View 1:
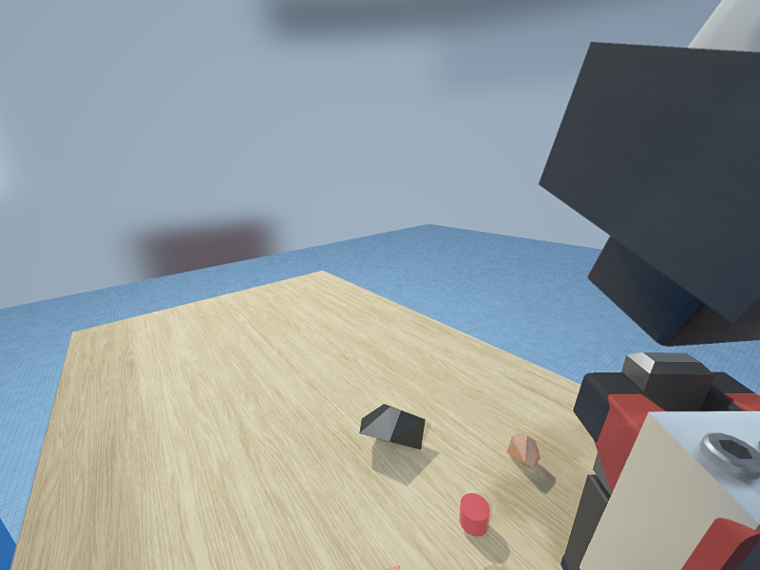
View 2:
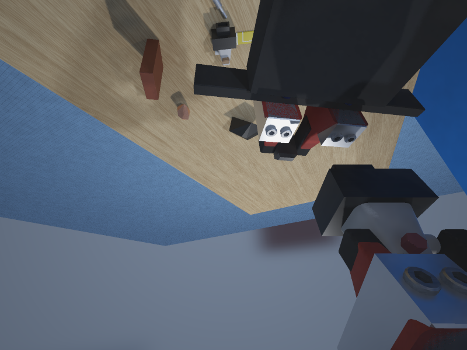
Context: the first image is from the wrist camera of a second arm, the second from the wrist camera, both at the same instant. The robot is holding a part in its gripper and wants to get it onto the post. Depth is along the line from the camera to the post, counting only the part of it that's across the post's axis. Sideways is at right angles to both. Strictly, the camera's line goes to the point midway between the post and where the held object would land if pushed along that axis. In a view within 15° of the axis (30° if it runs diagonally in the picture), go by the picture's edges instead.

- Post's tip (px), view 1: [670, 357]
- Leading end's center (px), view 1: [681, 304]
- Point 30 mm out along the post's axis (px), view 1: [715, 228]
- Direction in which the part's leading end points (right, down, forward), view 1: [-0.06, 0.80, 0.60]
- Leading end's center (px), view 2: [347, 174]
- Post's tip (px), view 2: [286, 159]
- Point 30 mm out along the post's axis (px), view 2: [293, 199]
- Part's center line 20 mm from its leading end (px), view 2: [363, 202]
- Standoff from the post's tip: 22.9 mm
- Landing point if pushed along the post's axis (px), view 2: [336, 142]
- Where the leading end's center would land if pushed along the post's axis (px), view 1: [640, 428]
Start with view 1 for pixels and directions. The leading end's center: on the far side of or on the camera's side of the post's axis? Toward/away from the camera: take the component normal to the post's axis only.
Camera's side
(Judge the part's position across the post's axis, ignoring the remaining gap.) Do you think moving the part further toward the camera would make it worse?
Yes
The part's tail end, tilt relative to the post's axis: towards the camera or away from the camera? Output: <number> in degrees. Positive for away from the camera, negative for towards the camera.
-10
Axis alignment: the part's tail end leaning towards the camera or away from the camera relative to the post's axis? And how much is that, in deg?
10 degrees towards
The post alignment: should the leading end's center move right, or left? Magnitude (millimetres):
0.9 mm right
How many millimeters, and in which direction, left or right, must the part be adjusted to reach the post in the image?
0.9 mm, right
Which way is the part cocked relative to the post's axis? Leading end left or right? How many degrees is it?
15 degrees left
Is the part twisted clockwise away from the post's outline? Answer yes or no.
No
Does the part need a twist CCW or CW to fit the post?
It needs a 10° twist CW.
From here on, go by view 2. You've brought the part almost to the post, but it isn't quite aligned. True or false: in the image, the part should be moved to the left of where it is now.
True
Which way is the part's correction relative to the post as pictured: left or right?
Left
